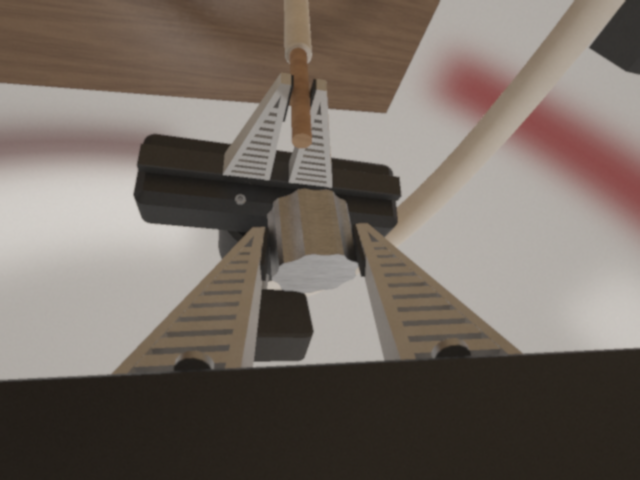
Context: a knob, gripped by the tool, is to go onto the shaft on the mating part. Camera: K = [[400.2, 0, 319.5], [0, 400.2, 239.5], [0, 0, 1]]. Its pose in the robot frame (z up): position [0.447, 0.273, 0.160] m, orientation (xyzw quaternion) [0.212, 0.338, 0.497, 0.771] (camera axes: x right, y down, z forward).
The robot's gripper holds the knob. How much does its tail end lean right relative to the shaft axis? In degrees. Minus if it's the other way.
4

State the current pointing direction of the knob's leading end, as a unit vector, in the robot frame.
[0.87, -0.46, -0.18]

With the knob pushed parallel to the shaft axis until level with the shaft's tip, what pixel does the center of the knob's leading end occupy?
(304, 138)

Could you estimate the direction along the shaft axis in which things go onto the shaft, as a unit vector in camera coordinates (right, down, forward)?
[-0.05, -0.86, 0.51]

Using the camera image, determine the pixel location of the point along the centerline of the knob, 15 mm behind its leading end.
(313, 257)

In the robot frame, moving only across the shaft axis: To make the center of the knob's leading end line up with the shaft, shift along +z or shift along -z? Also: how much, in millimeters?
1.4 mm +z

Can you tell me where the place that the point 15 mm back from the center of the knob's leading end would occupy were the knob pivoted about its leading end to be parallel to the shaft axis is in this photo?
(309, 257)

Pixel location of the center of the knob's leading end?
(307, 212)

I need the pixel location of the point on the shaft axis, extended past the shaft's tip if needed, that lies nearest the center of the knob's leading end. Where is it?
(304, 215)

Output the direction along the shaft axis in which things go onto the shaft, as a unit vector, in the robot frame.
[0.89, -0.40, -0.21]

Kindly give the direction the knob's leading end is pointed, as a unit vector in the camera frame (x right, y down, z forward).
[-0.12, -0.85, 0.51]

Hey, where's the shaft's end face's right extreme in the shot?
(312, 140)

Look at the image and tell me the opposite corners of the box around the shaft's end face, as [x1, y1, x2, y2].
[291, 133, 312, 148]

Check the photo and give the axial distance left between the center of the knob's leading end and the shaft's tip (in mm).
29.8

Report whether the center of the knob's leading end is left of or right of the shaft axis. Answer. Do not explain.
right

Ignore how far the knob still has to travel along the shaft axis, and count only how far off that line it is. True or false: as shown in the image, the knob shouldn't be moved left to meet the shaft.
False
